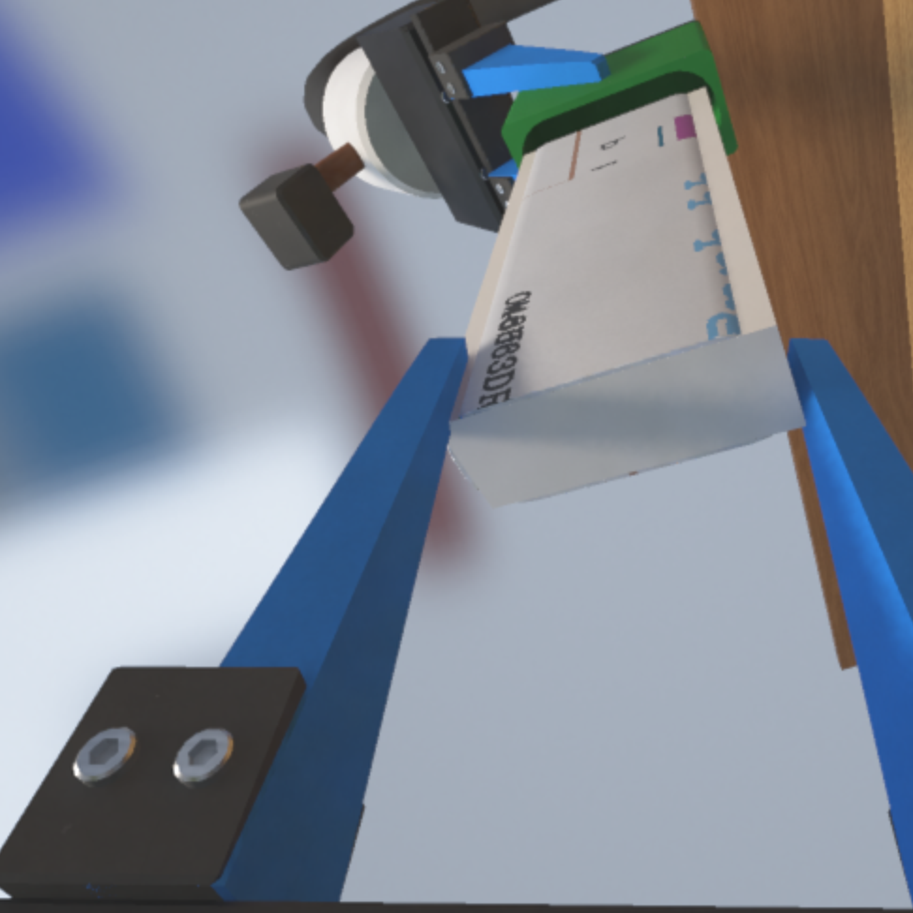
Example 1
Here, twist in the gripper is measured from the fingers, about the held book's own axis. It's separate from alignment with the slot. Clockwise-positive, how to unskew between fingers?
+21°

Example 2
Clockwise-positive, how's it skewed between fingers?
-21°

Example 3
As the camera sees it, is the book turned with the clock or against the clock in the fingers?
against

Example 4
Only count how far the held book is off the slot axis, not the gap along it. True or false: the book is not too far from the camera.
False

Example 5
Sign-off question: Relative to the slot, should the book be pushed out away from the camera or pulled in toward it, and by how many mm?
In toward the camera, 1.3 mm
